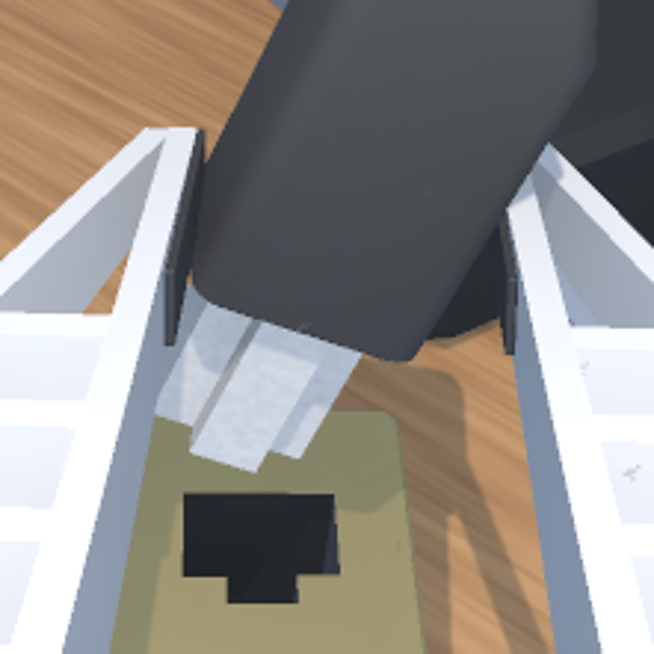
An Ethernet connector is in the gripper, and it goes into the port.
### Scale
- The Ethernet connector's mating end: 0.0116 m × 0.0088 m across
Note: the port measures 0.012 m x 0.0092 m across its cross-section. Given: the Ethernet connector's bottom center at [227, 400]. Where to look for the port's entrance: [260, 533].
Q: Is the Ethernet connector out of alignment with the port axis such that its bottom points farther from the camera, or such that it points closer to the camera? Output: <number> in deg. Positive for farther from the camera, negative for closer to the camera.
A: -1

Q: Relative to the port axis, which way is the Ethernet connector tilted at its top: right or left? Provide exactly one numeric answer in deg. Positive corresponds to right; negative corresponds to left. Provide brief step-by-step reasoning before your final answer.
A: Bottom at [227, 400]
30 mm back along its center line: [391, 107]
If it were straight, that would be at [257, 80]
The difference has a component of 136.1 px right
At about 15.11 px/mm, that's 136.1 / 15.11 = 9.0 mm
Its top leans asin(9.0 / 30) = 17° that way, so its bottom points left
=> +17

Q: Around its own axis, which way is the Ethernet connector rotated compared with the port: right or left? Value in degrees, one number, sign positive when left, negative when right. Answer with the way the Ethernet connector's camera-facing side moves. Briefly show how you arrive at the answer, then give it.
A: Across its bottom, its midline runs from [153, 377] to [299, 423]
Matched to the port, that would run from [153, 383] to [299, 417]
So it's rolled about 5° left
=> +5

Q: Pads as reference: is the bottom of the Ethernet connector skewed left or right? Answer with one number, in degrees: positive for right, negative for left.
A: -22

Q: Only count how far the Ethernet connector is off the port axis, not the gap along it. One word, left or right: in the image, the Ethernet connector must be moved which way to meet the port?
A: right

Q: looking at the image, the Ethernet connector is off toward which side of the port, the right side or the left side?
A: the left side
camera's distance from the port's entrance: 14.1 cm
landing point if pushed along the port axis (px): [215, 528]
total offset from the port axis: 3.6 mm
